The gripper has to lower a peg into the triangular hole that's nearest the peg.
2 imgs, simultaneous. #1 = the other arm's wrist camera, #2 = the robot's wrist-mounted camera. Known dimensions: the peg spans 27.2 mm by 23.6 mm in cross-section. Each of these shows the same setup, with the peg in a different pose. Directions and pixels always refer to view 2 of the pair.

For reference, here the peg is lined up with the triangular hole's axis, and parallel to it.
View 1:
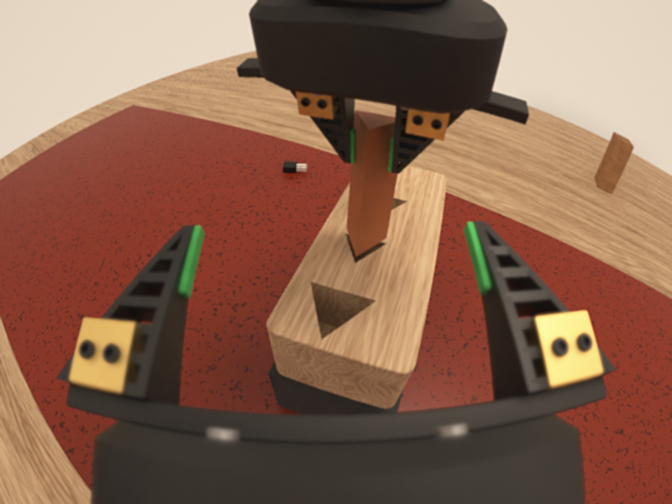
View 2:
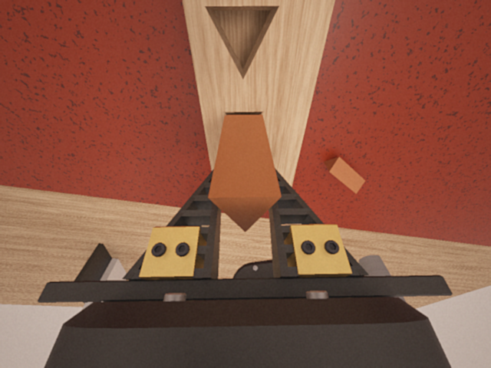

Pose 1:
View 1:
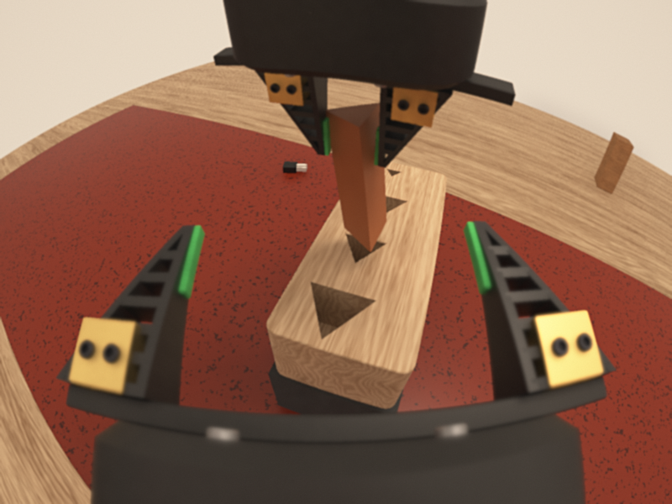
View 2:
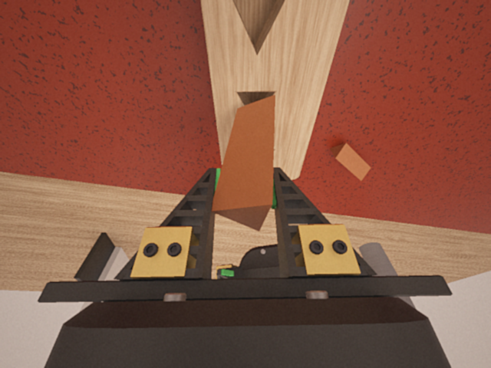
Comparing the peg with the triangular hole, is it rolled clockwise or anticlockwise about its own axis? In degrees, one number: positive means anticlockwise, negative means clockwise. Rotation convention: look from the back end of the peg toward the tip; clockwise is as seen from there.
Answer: 22.8
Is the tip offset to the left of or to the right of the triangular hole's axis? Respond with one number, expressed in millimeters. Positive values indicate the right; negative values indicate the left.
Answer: 2

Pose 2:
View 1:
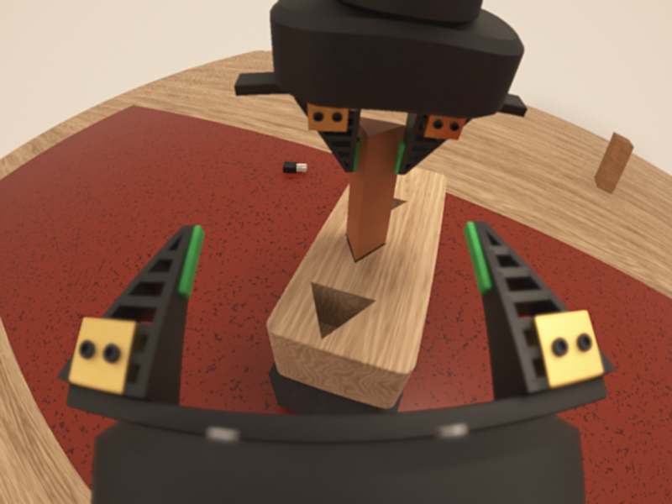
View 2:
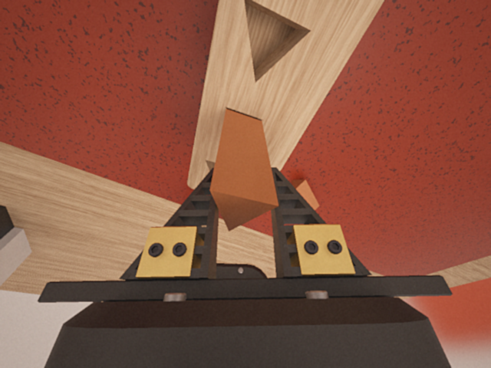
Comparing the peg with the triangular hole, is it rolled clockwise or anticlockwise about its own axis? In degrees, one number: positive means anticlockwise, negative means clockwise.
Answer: 0.0
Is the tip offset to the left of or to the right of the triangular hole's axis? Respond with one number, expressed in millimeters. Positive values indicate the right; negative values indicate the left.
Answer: 0
